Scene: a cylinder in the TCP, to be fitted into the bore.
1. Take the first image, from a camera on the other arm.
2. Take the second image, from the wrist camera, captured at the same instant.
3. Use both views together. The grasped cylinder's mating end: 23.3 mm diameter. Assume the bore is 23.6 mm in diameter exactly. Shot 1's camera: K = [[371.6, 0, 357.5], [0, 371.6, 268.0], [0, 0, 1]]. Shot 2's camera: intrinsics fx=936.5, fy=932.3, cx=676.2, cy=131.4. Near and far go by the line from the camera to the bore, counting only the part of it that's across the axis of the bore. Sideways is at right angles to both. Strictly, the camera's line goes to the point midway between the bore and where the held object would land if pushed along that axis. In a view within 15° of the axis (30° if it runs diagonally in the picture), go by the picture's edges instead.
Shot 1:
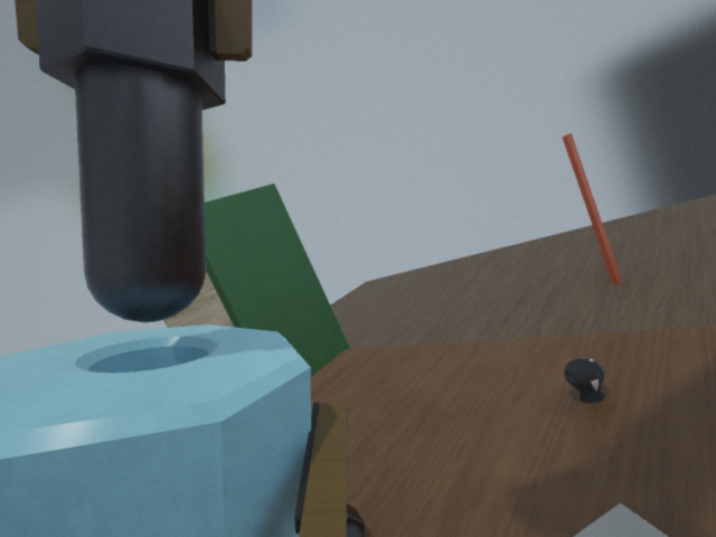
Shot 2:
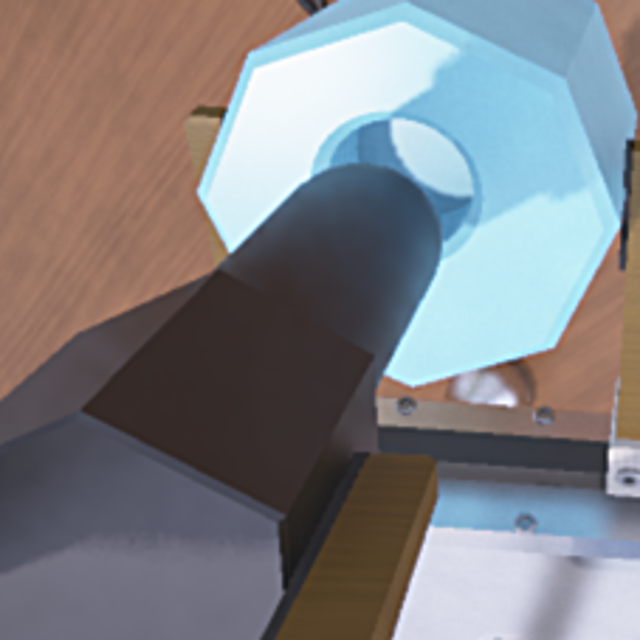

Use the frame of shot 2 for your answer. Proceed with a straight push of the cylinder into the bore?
Yes. It's lined up and straight, so push it straight in.
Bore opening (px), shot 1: x=152, y=351
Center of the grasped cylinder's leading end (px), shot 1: x=151, y=320
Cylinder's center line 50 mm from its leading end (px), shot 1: x=142, y=89
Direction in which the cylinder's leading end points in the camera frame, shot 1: [0.00, 1.00, 0.06]
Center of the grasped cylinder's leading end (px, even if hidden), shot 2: x=383, y=210
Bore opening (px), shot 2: x=396, y=192
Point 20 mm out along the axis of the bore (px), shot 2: x=354, y=249
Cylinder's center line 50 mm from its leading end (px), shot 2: x=234, y=414
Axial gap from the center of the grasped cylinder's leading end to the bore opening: 7.1 mm
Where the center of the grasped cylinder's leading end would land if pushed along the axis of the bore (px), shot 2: x=396, y=192
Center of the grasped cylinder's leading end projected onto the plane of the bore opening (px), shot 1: x=152, y=351
